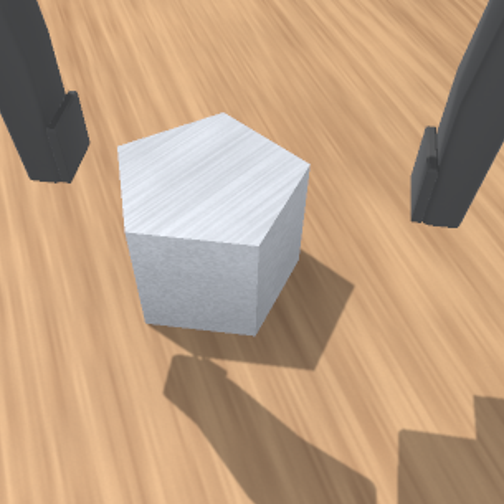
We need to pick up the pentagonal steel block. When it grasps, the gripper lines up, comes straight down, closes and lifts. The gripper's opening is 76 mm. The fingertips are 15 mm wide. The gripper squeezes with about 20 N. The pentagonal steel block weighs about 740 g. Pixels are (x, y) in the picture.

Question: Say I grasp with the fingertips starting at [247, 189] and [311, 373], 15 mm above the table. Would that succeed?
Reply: No.
